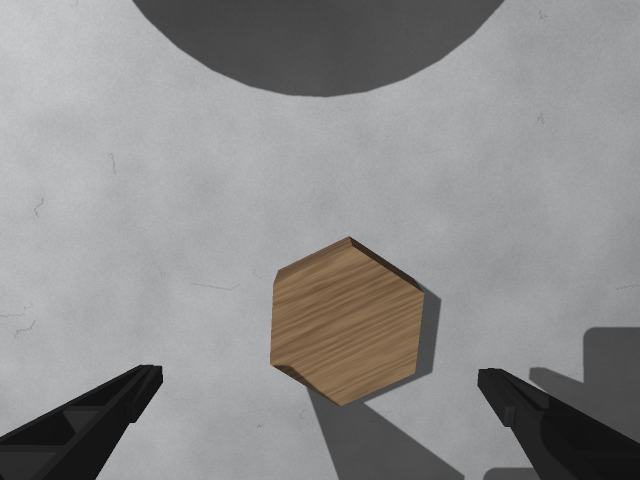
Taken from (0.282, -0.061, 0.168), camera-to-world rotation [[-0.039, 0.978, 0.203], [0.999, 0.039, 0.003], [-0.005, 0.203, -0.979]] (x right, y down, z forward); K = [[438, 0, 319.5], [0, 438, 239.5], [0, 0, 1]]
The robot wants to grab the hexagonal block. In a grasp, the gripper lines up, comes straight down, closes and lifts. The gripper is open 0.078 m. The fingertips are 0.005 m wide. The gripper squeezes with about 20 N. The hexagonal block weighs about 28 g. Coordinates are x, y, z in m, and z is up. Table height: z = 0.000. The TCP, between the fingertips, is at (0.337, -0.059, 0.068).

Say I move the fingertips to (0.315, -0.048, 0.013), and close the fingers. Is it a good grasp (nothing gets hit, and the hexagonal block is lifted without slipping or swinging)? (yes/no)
no
